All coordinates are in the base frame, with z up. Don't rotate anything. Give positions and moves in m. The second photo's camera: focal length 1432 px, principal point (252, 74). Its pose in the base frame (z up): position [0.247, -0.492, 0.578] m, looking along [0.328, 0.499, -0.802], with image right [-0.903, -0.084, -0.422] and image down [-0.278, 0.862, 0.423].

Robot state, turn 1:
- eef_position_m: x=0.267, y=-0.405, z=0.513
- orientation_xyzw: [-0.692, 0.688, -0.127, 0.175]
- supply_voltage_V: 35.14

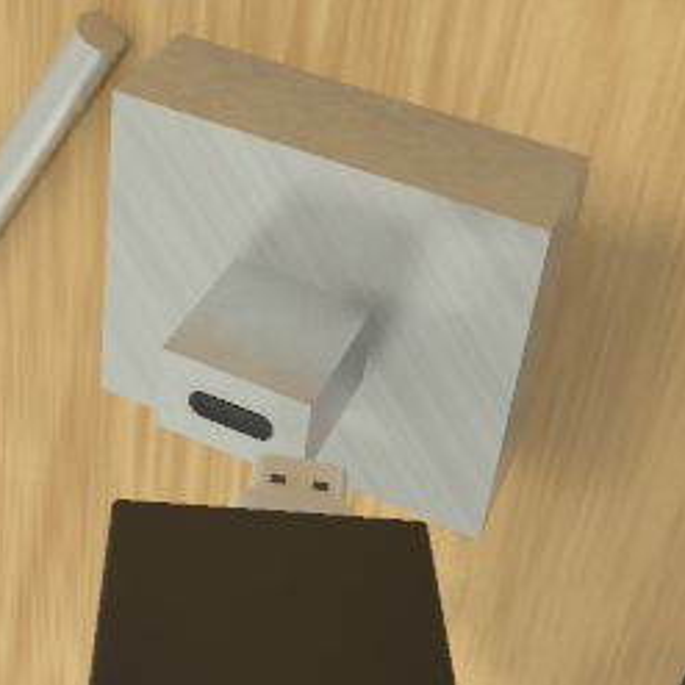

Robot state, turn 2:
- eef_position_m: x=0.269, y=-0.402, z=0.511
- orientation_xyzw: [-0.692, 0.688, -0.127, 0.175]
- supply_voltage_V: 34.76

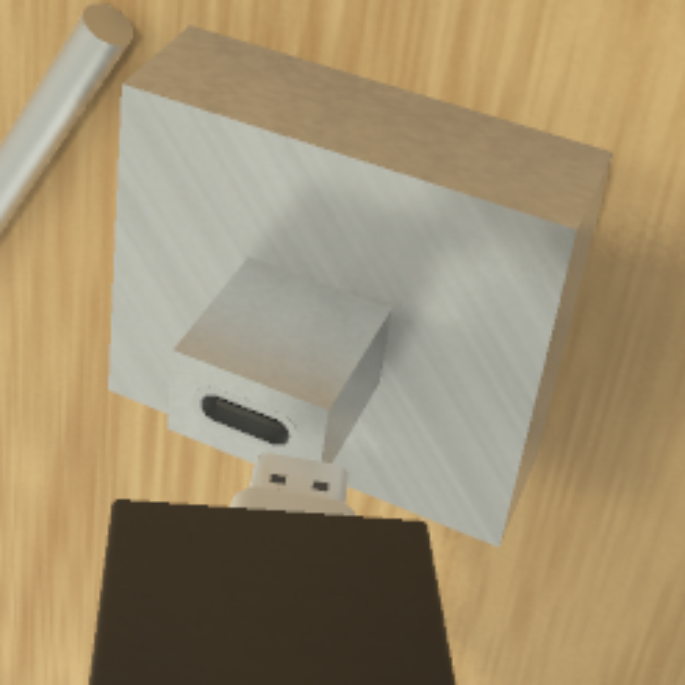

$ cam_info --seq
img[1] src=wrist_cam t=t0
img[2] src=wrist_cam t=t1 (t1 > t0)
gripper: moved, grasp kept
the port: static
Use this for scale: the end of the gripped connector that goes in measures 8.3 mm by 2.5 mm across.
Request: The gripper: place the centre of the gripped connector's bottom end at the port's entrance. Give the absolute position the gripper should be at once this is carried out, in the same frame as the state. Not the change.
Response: x=0.276, y=-0.402, z=0.508
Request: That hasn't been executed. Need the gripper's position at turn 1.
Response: x=0.267, y=-0.405, z=0.513
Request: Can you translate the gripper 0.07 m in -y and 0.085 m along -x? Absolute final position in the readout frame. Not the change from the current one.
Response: x=0.184, y=-0.472, z=0.511
